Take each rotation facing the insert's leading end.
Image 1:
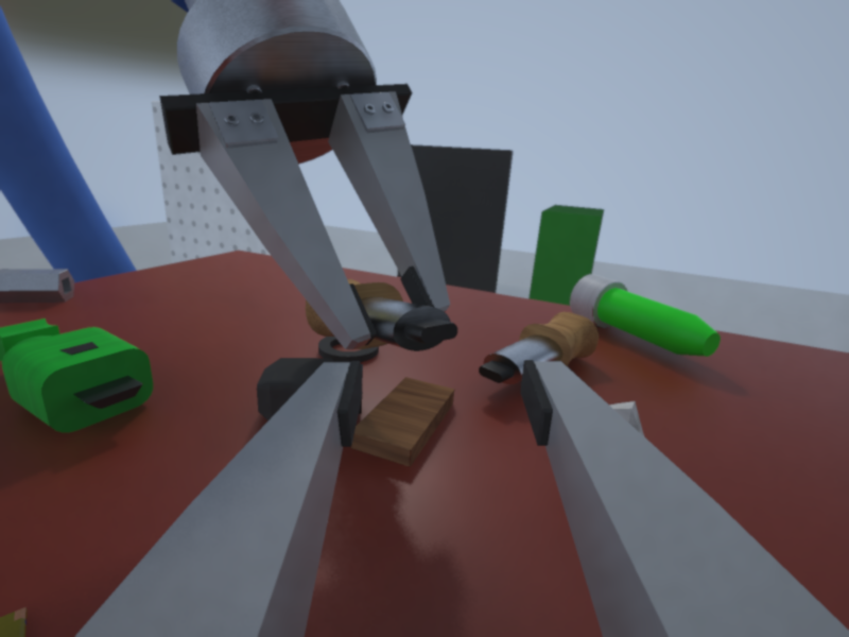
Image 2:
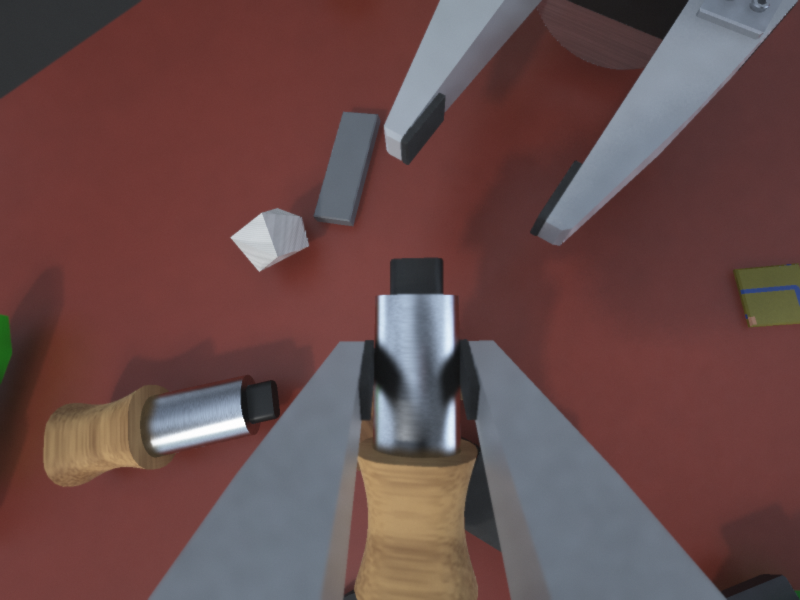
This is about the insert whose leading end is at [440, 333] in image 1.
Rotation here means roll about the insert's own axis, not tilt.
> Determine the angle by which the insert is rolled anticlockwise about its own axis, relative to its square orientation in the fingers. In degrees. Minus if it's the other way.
-10

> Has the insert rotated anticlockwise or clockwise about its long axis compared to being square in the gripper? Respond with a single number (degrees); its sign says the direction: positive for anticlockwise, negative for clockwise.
-10
